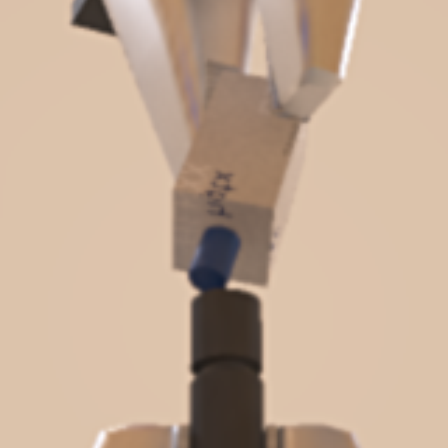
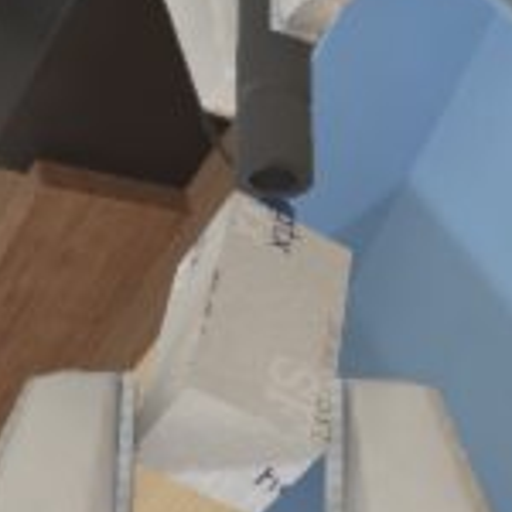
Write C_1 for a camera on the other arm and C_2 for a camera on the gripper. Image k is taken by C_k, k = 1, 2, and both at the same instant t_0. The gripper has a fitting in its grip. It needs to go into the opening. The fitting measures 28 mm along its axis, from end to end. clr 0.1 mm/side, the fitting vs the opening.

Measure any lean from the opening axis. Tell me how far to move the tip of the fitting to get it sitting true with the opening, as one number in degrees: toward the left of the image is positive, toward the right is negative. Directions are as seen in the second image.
7°
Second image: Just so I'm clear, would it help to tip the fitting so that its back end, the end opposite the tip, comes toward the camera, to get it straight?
No
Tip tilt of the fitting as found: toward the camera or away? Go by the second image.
As found, the tip is tilted 20° away from the camera.
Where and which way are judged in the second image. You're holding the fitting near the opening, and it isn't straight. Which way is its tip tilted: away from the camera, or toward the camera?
away
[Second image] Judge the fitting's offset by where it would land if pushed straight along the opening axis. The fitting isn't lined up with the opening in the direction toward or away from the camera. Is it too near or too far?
Too far
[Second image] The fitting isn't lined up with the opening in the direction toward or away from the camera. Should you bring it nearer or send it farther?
Nearer
